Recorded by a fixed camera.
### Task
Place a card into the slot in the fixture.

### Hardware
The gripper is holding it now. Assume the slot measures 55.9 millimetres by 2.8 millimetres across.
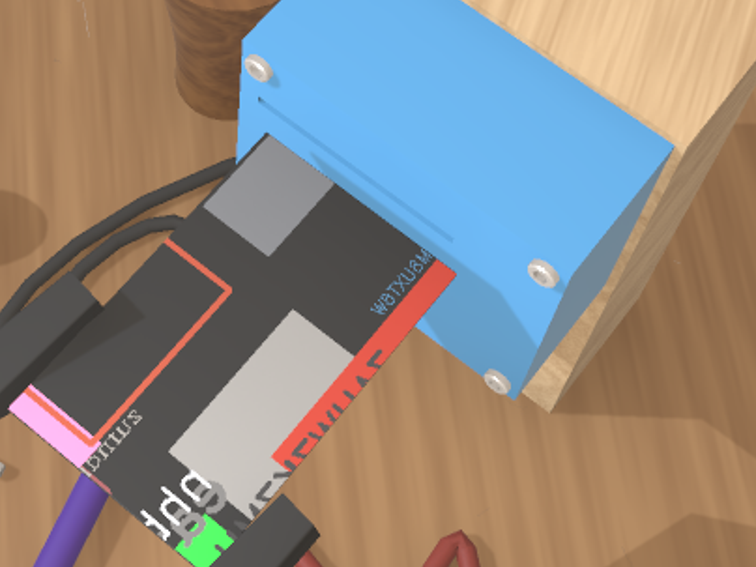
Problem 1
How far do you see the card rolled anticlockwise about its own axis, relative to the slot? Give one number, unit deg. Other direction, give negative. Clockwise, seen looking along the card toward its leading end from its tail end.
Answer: -0.8
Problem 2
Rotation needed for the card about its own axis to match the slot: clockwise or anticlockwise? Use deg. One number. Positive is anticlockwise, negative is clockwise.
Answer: 0.8
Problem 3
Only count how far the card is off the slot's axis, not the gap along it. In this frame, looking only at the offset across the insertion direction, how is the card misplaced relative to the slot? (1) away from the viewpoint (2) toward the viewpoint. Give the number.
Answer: 2
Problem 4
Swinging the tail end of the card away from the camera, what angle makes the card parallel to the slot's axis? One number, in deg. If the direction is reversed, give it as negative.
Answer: 0.0
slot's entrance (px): (353, 168)
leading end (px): (360, 202)
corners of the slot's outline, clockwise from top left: (258, 96), (453, 238), (452, 243), (257, 102)
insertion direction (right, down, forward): [0.63, -0.66, 0.40]
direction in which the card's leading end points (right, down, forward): [0.63, -0.66, 0.40]
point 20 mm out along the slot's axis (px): (298, 229)
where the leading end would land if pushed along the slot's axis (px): (377, 183)
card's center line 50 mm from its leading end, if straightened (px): (217, 364)
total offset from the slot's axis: 6.7 mm
